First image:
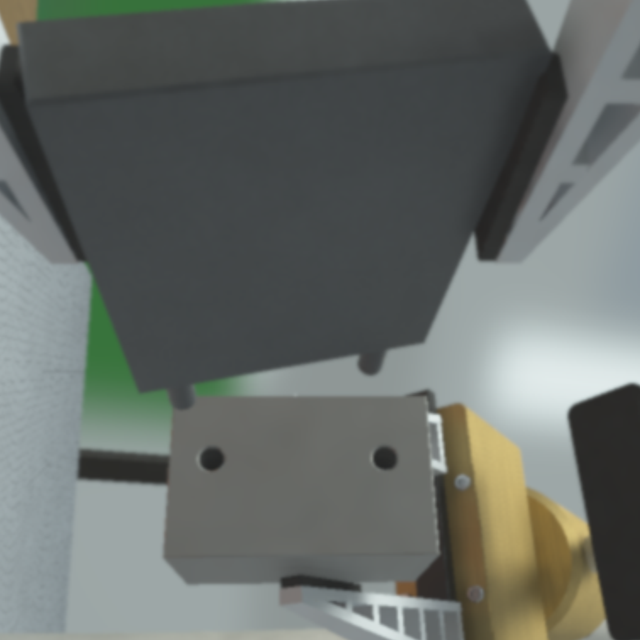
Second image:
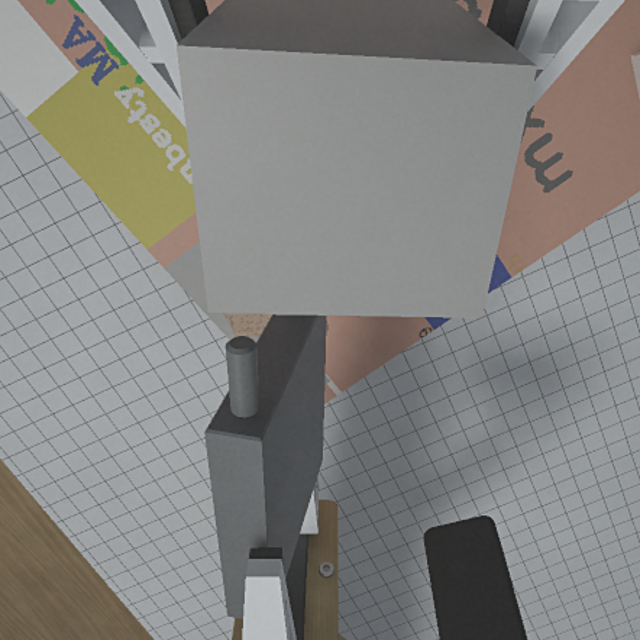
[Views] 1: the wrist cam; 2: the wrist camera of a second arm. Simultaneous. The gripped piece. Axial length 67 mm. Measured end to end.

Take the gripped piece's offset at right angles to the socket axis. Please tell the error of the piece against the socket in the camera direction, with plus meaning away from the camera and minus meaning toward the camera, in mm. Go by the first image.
+8.9 mm
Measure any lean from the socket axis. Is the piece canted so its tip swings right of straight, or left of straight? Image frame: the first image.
Left
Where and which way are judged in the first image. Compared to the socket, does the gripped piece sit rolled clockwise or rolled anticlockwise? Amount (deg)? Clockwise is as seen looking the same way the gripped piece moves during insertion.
Anticlockwise, 12.9 degrees
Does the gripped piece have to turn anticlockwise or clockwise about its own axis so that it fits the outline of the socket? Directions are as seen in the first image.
Clockwise
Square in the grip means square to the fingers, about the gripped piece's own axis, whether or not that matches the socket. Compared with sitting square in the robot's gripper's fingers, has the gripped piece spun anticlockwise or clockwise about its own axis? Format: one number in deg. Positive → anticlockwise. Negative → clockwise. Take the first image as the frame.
12.1
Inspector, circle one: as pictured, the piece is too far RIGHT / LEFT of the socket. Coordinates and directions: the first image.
Left
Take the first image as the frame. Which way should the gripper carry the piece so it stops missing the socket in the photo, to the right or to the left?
It should carry it to the right.
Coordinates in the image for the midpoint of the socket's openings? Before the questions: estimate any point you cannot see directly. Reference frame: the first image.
(298, 458)
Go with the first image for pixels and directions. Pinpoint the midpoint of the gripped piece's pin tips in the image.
(278, 382)
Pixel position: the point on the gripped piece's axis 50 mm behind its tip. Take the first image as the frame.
(288, 178)
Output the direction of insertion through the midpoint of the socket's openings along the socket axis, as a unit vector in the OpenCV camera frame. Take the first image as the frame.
[-0.04, 0.35, 0.94]
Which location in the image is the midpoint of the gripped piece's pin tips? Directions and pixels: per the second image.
(274, 288)
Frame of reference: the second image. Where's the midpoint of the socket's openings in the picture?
(325, 218)
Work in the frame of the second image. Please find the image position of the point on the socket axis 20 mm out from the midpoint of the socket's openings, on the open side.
(323, 319)
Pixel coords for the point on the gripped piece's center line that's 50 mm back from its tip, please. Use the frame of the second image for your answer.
(280, 479)
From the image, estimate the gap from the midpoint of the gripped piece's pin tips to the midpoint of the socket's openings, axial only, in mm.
15.8 mm
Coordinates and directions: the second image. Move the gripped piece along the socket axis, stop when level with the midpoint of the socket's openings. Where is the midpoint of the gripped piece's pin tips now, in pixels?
(271, 206)
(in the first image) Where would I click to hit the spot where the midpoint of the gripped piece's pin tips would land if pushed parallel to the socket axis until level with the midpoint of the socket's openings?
(280, 417)
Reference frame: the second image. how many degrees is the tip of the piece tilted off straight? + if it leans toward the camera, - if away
-2.8°
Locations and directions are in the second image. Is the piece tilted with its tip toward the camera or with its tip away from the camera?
It's tilted 2.8° with its tip away from the camera.
